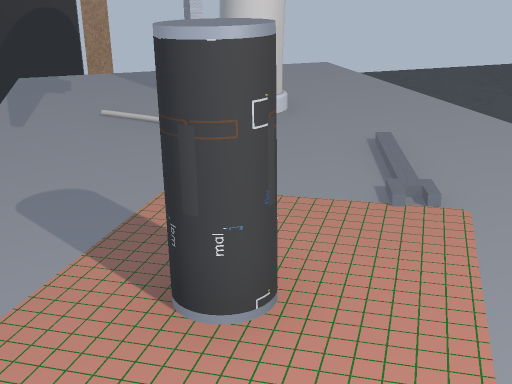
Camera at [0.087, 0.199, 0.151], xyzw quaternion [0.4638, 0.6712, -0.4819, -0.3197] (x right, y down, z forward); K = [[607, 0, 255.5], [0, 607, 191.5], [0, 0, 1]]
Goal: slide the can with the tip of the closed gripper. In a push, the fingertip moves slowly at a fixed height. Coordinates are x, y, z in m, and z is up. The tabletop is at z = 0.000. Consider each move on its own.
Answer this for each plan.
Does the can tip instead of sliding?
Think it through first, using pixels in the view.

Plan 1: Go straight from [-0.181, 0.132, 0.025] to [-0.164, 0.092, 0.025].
Center of mass: [220, 169]
Path: [332, 248] to [245, 251]
The push is 0.025 m up, and the edge of the base is 0.026 m past the center of mass.
Tipping takes table friction over about 1.0, and most tables have less.
Answer: No

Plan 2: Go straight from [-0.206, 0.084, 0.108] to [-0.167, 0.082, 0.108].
Center of mass: [220, 169]
Path: [257, 69] to [224, 80]
The push is 0.108 m up, and the edge of the base is 0.026 m past the center of mass.
Tipping takes table friction over about 0.2, and most tables have more.
Answer: Yes
